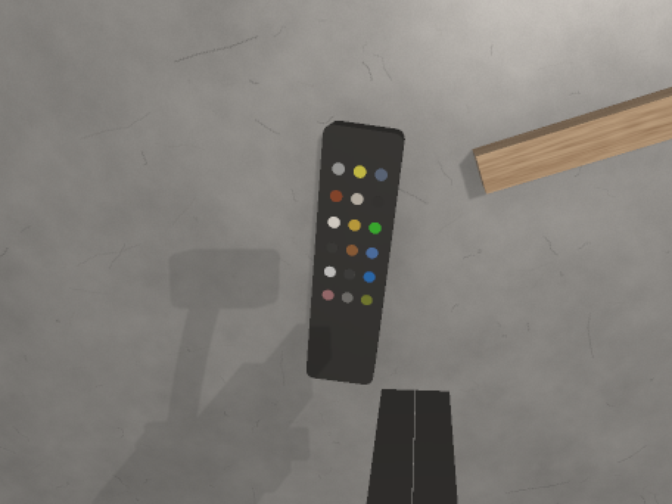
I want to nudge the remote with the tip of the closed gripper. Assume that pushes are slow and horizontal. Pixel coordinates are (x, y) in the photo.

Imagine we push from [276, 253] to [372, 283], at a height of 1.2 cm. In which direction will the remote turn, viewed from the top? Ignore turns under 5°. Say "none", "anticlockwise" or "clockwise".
anticlockwise
